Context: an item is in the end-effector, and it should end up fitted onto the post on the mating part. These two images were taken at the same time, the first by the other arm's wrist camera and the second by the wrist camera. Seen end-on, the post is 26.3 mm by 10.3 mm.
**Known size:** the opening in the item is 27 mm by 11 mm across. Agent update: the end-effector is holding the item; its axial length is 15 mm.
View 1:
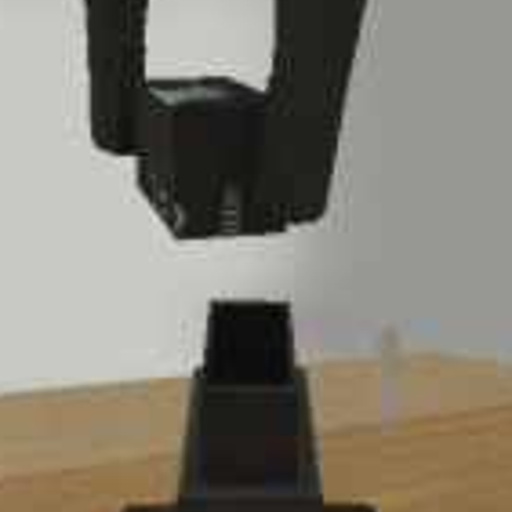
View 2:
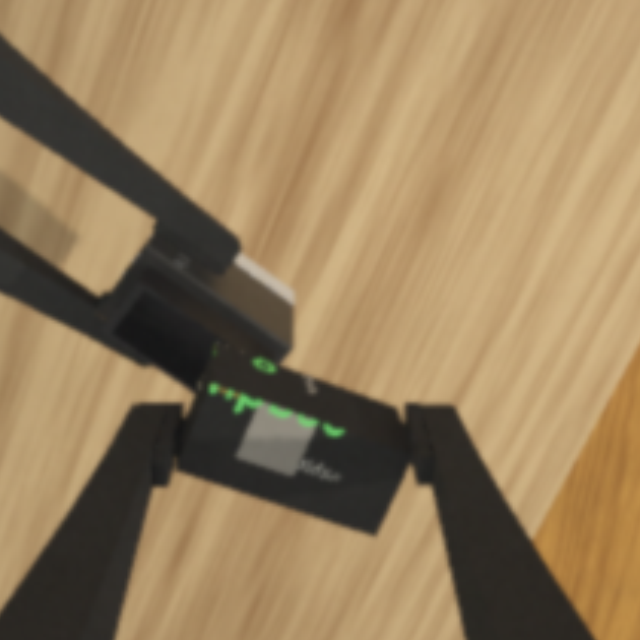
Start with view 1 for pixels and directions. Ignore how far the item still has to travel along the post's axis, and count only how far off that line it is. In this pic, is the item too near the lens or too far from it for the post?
Too far

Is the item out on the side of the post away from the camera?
Yes

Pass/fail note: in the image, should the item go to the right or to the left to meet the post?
To the right

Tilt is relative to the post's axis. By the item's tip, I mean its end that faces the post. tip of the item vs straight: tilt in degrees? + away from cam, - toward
-2°
